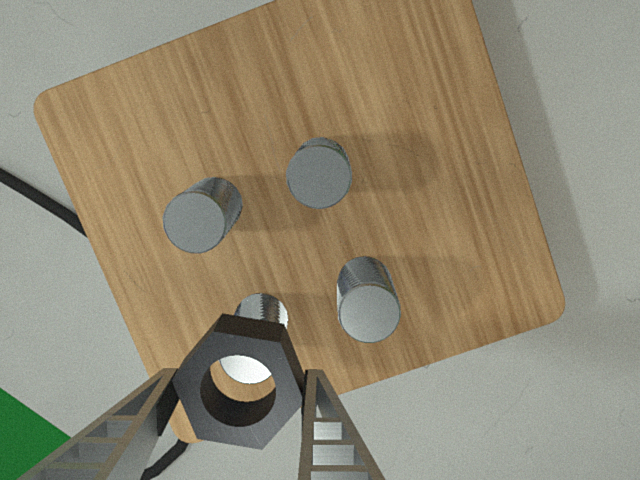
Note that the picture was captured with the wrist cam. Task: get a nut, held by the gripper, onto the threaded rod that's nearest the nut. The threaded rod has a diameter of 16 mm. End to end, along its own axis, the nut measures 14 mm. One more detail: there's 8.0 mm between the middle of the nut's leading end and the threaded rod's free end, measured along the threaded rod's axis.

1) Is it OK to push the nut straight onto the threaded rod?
Yes. It's lined up and straight, so guide it straight on.

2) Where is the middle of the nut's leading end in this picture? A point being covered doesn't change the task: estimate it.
(245, 368)

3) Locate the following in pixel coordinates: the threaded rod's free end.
(248, 356)

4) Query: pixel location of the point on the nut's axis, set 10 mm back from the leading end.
(240, 385)

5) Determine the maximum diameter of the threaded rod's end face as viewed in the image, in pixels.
58

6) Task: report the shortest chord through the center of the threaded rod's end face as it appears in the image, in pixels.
54

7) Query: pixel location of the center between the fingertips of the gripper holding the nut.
(243, 382)

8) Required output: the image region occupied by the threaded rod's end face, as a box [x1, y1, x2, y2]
[220, 328, 277, 383]

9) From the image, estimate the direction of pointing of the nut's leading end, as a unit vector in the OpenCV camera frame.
[0.02, -0.20, 0.98]

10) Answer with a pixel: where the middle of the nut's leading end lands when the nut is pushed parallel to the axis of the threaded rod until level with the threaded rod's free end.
(249, 356)

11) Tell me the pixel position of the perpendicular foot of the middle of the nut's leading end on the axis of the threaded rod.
(245, 367)
